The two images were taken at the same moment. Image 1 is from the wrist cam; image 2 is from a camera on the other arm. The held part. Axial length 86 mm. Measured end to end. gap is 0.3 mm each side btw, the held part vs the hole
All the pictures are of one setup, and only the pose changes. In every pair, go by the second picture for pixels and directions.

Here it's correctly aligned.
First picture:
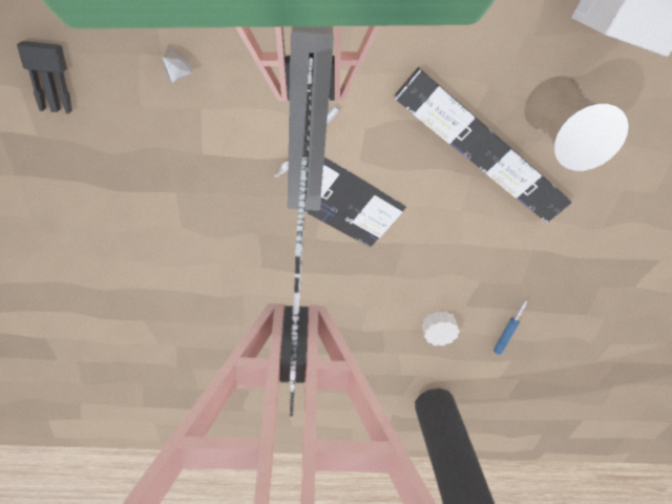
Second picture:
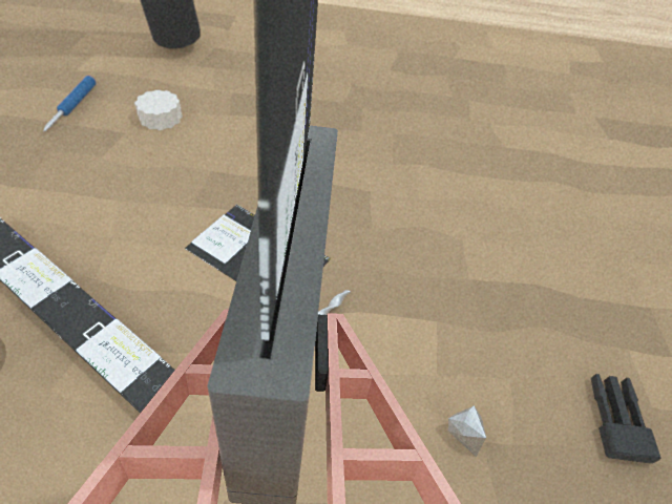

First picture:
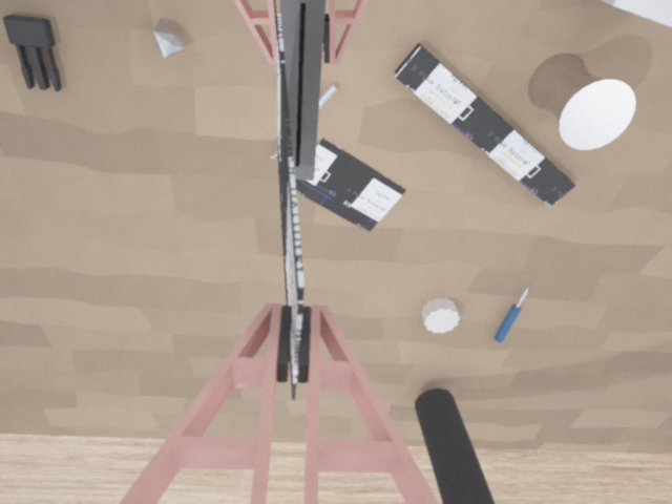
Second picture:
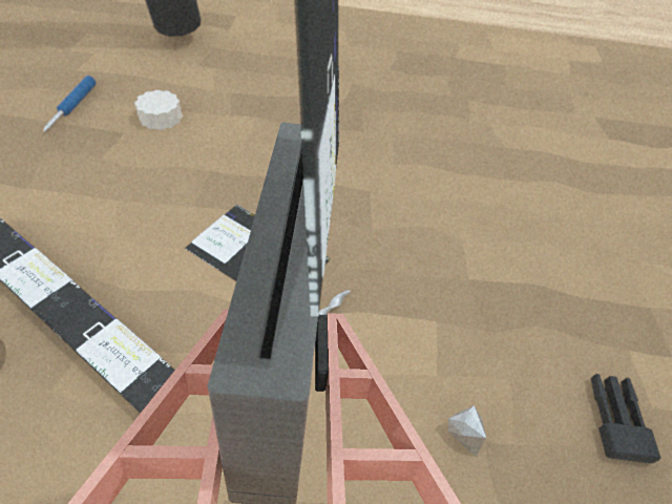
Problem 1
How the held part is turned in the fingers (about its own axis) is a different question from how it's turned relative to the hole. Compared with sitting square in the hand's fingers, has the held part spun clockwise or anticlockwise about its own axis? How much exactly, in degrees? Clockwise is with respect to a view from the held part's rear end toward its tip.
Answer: clockwise, 1 degree
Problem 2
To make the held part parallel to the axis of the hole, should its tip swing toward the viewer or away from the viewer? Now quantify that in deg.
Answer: away, 10 degrees
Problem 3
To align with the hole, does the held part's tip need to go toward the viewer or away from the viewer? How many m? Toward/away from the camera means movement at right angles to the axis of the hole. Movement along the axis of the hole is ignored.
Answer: away, 0.0009 m
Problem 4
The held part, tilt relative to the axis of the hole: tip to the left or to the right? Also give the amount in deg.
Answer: right, 6 degrees
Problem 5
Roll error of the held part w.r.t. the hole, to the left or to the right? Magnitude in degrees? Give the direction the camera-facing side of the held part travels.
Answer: 0 degrees
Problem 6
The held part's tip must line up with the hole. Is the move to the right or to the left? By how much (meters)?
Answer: left, 0.0062 m
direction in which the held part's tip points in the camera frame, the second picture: [0.01, 0.82, 0.57]

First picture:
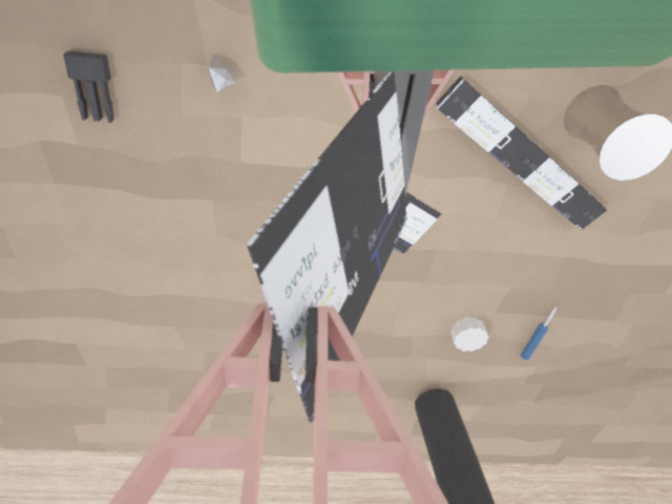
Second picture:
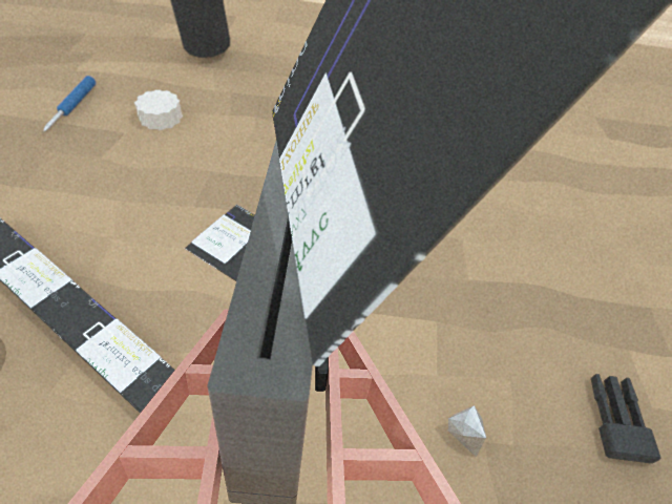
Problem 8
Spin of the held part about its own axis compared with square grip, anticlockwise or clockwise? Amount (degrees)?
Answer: anticlockwise, 15 degrees
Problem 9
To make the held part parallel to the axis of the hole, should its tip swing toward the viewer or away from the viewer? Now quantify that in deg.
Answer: toward, 2 degrees
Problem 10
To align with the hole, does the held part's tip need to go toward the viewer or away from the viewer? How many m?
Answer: away, 0.0036 m
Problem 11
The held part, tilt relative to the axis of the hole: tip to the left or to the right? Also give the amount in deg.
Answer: left, 23 degrees
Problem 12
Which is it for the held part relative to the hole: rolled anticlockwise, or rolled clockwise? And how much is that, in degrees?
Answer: anticlockwise, 15 degrees
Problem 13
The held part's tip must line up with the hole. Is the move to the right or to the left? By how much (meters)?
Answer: right, 0.0002 m
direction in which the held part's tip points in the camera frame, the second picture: [-0.47, 0.61, 0.63]

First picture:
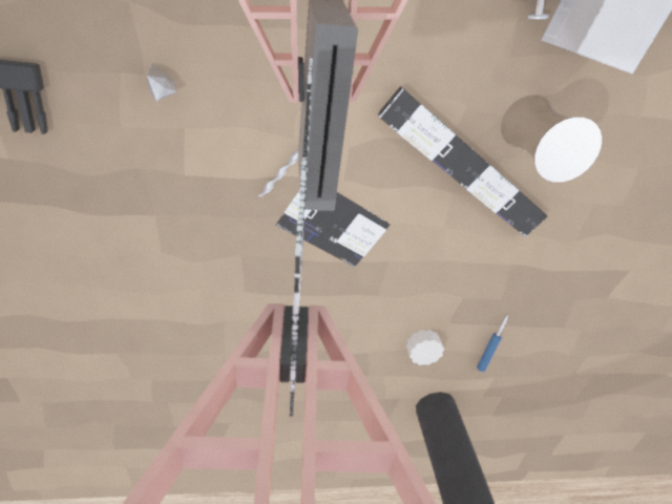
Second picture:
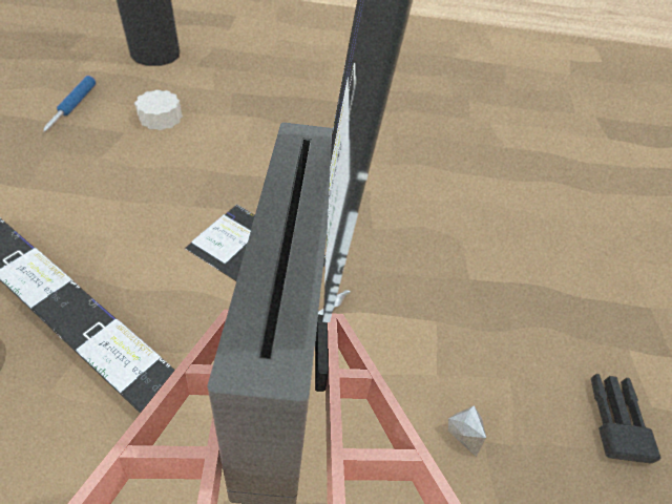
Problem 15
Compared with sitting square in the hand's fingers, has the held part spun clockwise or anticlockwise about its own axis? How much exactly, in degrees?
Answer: 0 degrees
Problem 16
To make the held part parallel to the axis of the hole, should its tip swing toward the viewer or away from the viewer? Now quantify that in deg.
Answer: away, 4 degrees
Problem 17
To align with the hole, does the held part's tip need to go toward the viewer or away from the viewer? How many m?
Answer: toward, 0.0022 m
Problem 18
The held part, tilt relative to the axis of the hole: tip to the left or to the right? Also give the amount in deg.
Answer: left, 4 degrees
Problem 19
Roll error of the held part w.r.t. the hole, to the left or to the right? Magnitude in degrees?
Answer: right, 2 degrees
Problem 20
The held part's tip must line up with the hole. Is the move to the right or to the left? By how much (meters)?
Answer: left, 0.0067 m
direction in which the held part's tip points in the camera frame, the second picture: [-0.18, 0.75, 0.64]

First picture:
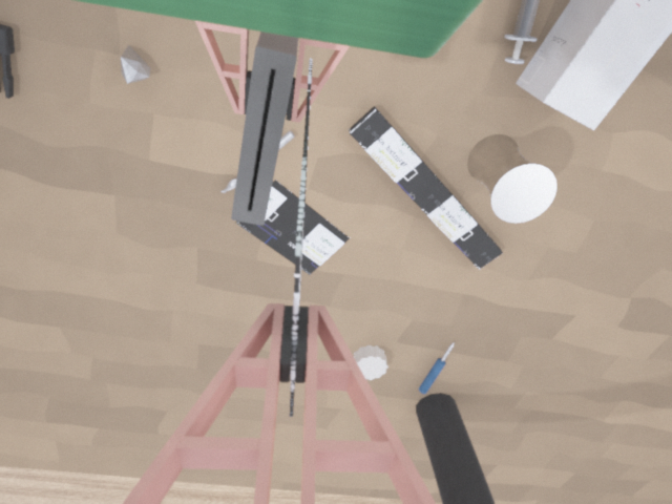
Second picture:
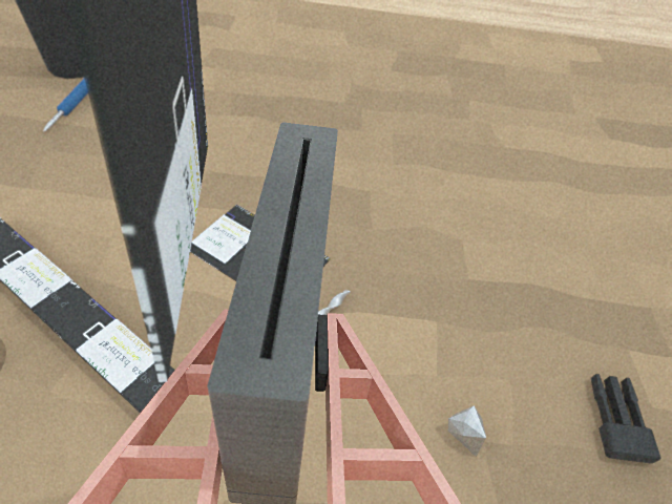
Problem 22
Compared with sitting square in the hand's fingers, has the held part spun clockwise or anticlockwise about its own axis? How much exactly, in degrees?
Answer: 0 degrees
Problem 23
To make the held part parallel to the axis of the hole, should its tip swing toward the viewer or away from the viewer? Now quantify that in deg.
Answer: away, 4 degrees
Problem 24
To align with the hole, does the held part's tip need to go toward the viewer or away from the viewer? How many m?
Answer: away, 0.0046 m
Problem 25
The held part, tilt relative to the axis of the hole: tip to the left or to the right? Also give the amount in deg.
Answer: left, 1 degree
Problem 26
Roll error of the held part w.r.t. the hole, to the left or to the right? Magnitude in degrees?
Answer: right, 10 degrees
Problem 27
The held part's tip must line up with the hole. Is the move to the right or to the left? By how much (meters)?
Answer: right, 0.0163 m
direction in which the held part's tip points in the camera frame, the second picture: [-0.11, 0.75, 0.66]

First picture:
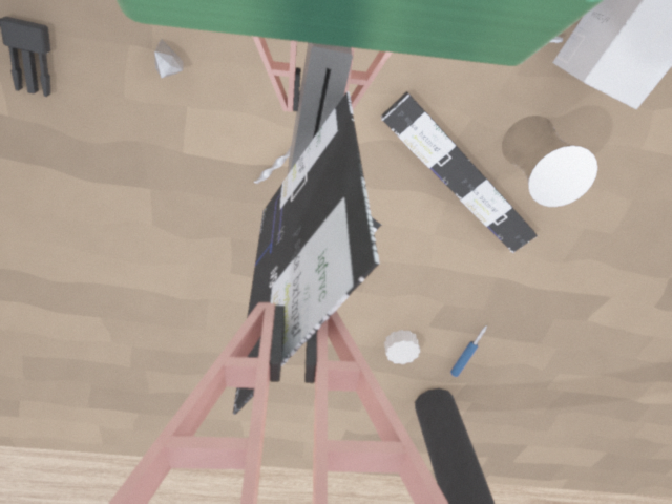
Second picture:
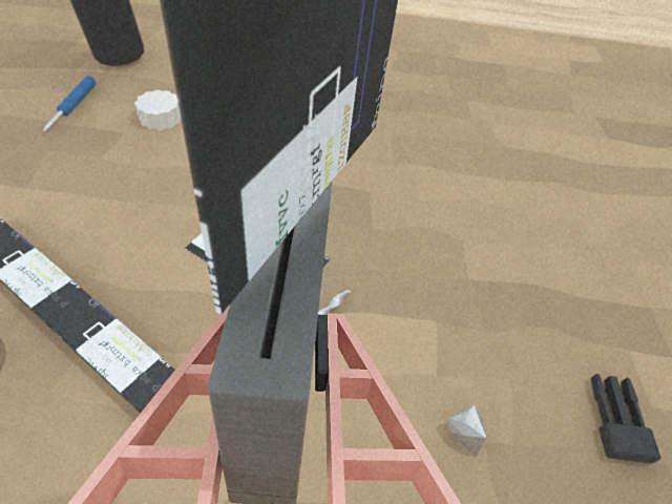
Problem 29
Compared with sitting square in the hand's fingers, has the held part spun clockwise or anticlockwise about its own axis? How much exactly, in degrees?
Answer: clockwise, 30 degrees
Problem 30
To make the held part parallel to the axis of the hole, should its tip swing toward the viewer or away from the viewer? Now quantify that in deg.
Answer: toward, 4 degrees
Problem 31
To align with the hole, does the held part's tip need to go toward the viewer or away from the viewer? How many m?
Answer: toward, 0.0027 m
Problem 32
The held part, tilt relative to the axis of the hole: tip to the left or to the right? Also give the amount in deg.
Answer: right, 1 degree
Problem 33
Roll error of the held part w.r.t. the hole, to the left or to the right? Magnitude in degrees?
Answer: left, 23 degrees
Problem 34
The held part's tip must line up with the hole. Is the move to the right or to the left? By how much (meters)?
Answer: left, 0.0034 m
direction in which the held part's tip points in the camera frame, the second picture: [-0.09, 0.66, 0.75]
